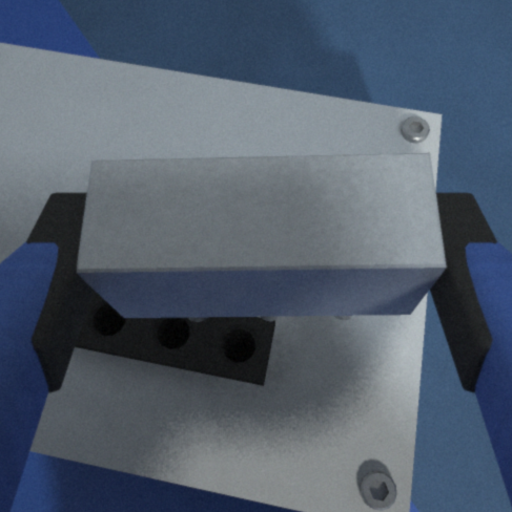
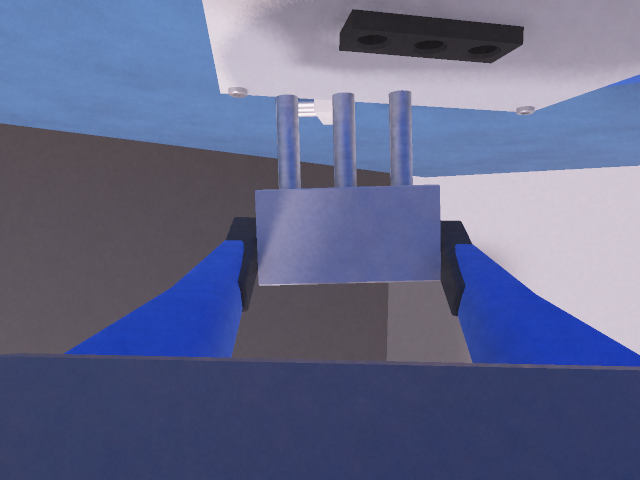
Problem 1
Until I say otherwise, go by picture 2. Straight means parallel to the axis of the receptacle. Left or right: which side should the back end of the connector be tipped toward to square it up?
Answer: Left
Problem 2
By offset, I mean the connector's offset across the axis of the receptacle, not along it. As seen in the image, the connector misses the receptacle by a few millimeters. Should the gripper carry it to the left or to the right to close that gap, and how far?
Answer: To the right, 17 mm
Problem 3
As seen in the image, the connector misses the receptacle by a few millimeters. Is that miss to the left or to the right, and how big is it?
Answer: To the left, 17 mm
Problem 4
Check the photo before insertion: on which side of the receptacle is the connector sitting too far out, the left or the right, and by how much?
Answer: The left, 17 mm
